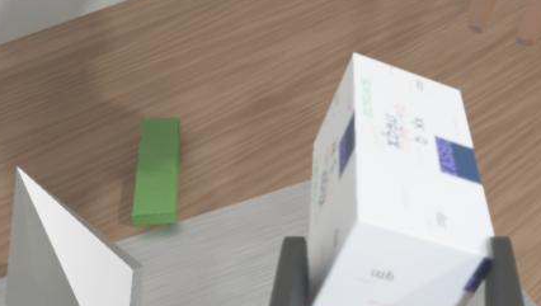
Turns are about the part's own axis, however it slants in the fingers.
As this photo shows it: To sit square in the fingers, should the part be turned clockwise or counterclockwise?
Counterclockwise
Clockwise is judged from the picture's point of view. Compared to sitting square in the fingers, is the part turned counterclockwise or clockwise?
Clockwise
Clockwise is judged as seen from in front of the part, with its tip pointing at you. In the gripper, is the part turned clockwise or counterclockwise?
Counterclockwise
